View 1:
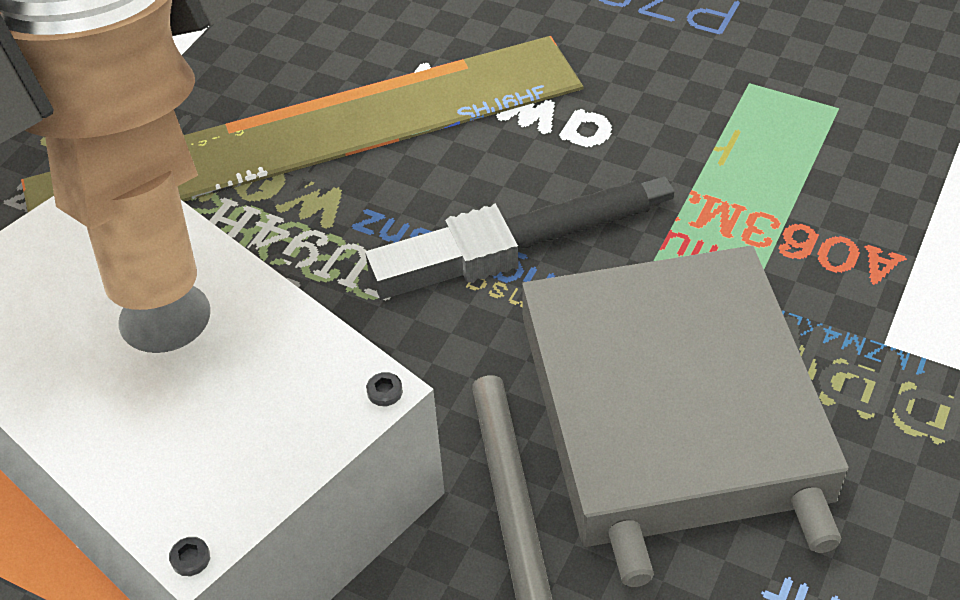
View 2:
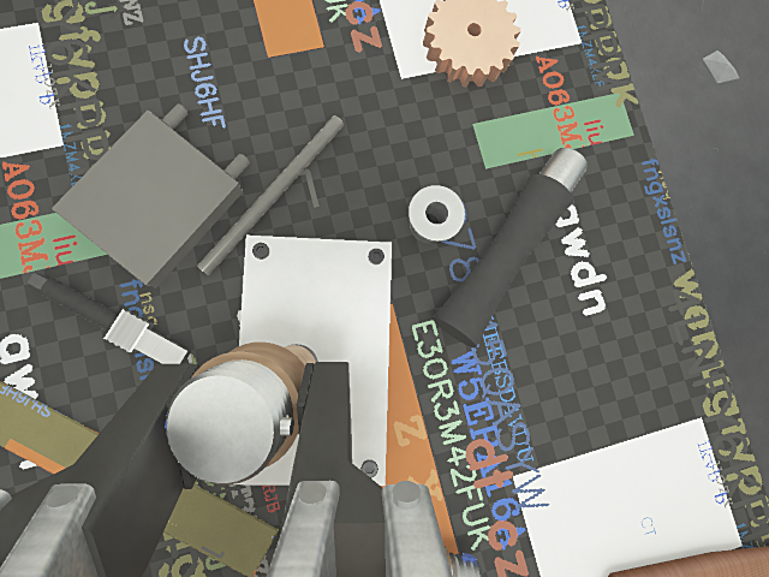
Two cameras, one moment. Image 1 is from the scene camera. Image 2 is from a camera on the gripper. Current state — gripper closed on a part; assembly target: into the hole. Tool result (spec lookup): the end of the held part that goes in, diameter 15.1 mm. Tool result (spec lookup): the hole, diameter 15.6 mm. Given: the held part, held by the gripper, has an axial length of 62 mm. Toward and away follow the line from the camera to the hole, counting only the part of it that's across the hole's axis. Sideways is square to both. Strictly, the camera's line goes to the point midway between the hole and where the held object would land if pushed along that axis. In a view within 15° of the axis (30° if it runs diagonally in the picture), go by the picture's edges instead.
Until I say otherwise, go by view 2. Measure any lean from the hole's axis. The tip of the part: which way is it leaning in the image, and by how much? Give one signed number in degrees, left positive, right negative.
-9°
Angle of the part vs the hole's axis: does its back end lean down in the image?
yes
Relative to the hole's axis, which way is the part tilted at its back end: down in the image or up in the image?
down
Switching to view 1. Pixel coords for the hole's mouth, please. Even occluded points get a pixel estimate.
(164, 316)
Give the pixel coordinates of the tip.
(152, 283)
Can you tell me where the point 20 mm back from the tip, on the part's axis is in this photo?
(124, 179)
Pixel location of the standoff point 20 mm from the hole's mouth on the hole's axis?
(136, 236)
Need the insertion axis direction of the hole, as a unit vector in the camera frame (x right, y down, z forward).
[0.04, 0.64, 0.77]
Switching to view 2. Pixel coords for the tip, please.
(294, 367)
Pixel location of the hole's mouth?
(295, 367)
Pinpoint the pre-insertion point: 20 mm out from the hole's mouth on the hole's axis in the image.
(290, 368)
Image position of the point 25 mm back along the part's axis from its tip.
(272, 385)
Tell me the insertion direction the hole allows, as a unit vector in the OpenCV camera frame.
[-0.10, 0.13, 0.99]
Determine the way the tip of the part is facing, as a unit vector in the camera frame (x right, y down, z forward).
[0.06, -0.04, 1.00]
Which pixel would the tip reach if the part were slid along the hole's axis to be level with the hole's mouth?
(296, 367)
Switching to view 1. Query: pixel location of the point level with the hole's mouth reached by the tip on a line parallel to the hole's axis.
(164, 316)
